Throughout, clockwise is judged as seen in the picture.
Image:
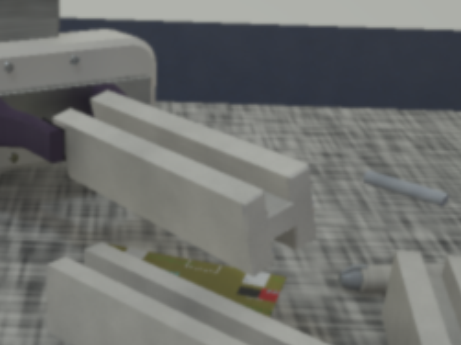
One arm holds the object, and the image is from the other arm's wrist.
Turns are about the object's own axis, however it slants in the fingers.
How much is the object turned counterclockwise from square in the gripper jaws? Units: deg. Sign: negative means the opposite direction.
16
